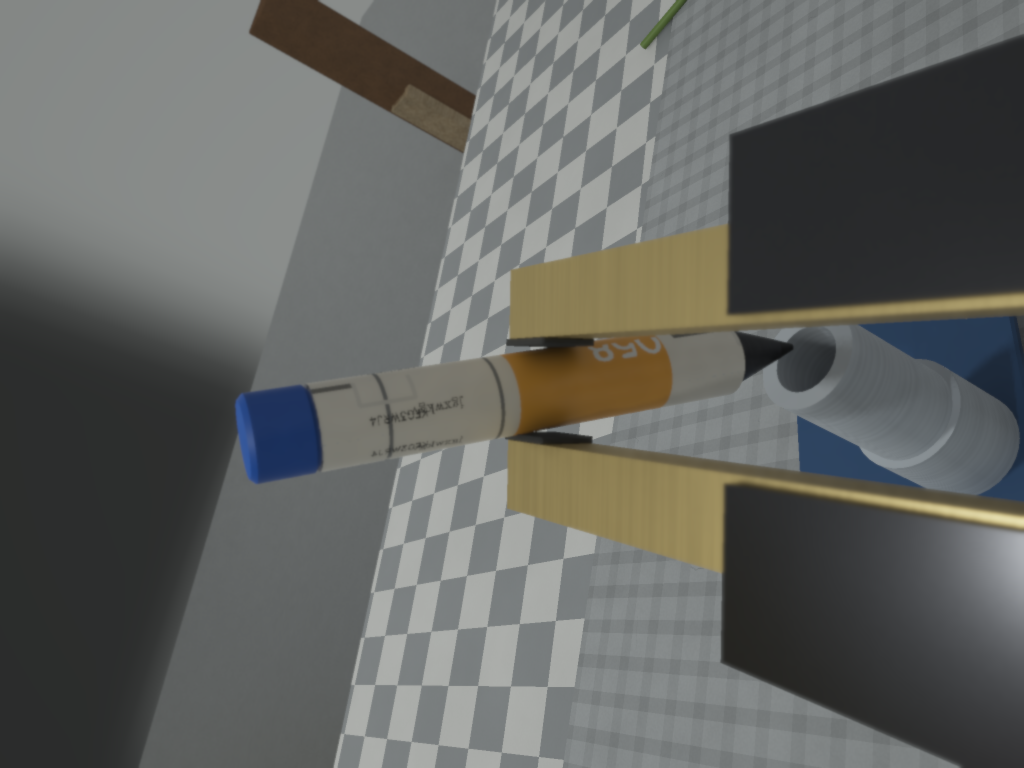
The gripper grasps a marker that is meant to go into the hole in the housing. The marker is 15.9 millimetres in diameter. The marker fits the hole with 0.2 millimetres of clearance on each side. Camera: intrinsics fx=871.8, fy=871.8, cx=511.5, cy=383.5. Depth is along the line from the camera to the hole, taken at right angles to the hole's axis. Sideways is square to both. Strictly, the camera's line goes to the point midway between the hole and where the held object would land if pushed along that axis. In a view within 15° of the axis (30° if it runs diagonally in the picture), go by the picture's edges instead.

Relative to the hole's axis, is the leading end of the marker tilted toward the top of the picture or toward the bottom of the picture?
up

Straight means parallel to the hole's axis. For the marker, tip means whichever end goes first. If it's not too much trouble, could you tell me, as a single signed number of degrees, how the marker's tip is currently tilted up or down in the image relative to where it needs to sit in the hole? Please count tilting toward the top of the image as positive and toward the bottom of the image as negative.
+29°

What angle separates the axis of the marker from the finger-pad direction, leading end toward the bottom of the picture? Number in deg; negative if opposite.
-9

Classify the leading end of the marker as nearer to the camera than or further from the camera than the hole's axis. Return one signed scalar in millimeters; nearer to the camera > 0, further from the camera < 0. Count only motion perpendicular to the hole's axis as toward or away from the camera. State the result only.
-0.6

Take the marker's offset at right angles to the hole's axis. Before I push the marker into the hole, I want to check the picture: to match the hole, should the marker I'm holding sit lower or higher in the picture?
lower

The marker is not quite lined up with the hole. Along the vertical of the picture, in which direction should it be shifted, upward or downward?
Downward

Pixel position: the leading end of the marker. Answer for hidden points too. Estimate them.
[791, 347]

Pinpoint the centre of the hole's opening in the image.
[805, 358]

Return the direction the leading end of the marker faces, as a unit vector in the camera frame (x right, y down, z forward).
[0.91, -0.15, 0.38]

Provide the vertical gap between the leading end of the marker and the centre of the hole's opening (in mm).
5.0

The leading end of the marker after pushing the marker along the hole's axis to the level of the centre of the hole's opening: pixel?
[805, 354]
